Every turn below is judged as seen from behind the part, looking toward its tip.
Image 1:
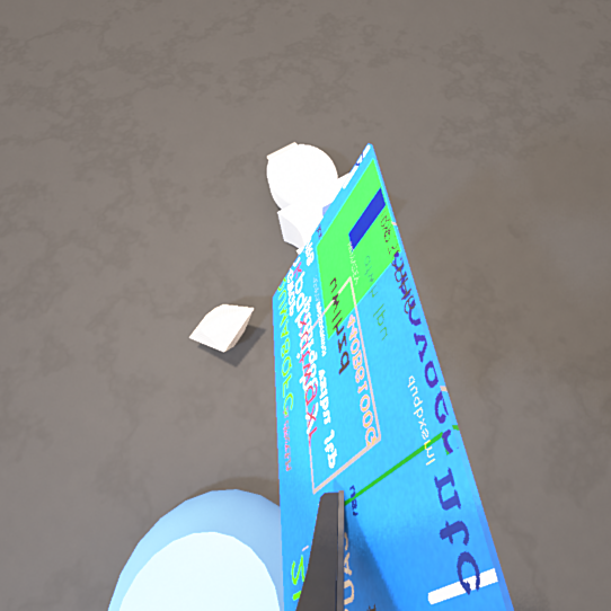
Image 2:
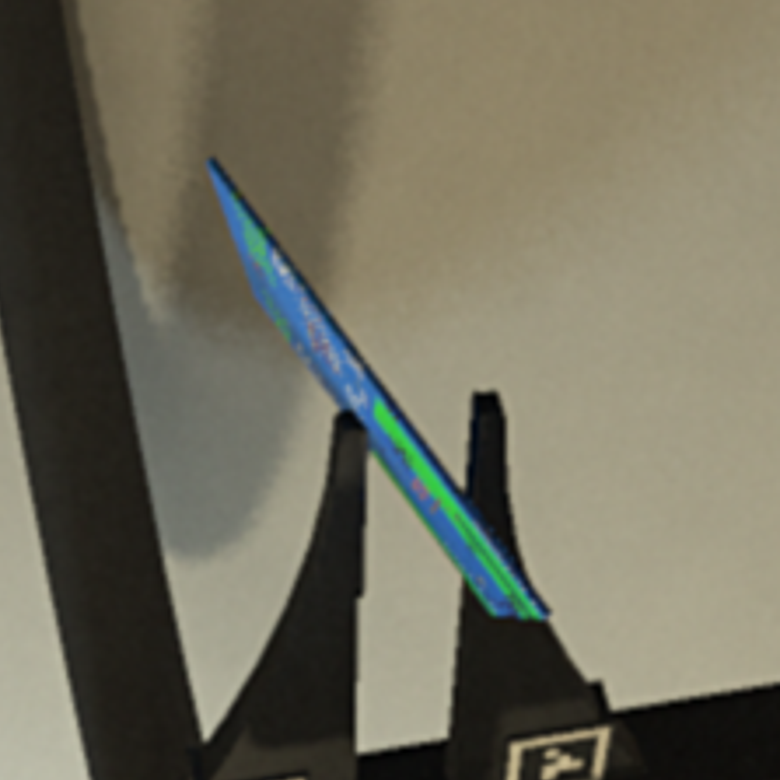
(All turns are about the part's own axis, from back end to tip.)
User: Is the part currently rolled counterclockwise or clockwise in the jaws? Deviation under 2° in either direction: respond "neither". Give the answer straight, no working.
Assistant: Clockwise
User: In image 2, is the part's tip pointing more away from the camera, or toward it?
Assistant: Toward
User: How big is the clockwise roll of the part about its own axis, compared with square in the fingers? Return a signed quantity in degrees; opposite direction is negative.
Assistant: 28
